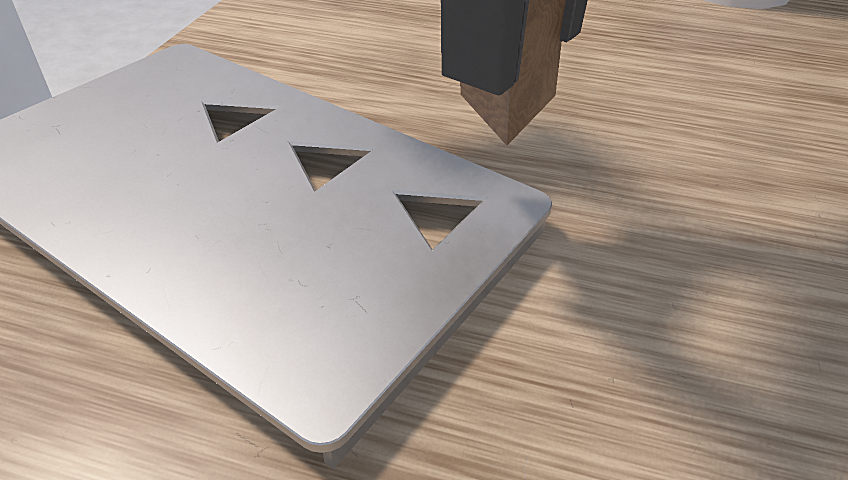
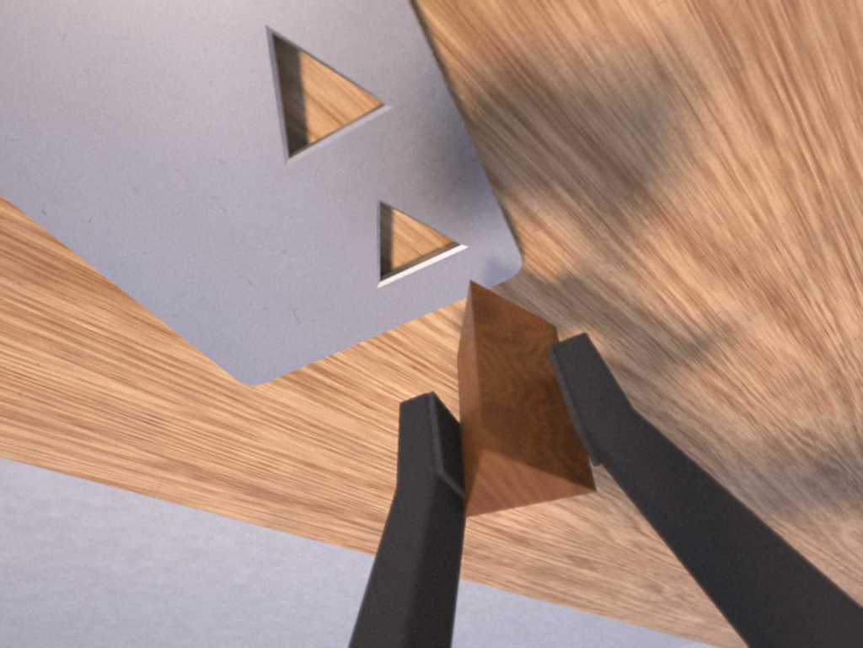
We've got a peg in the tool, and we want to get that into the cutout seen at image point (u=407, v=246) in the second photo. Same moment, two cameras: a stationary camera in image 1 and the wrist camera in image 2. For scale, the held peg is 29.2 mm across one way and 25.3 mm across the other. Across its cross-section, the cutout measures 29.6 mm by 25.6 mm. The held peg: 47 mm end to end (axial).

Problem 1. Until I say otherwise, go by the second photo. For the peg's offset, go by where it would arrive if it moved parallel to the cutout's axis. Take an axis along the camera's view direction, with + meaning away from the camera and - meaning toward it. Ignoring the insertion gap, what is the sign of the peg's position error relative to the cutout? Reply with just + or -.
+

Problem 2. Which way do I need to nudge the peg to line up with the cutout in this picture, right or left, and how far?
Left, 20.3 mm

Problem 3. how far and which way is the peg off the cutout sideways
20.3 mm right

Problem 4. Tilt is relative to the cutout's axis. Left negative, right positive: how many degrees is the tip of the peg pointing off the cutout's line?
6°

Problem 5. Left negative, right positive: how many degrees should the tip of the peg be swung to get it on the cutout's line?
-6°
